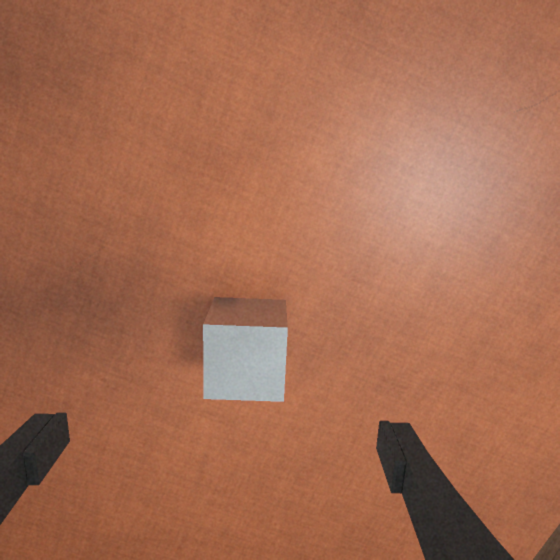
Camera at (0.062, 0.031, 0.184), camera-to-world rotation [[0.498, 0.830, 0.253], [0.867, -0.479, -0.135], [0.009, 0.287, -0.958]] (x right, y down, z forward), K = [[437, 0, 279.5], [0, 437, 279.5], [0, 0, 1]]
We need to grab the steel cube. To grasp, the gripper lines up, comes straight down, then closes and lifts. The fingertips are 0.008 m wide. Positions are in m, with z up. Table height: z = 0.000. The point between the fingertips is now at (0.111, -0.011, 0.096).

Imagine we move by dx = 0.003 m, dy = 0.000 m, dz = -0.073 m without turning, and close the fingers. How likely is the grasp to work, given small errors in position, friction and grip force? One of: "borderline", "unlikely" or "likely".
likely

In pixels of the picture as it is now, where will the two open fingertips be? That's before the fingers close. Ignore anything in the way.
(158, 319) and (340, 324)

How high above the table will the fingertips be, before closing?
0.023 m

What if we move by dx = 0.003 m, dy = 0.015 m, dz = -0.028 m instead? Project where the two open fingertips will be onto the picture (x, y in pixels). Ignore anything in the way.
(161, 351) and (407, 358)

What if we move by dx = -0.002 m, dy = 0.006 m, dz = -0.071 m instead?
(162, 302) and (348, 307)
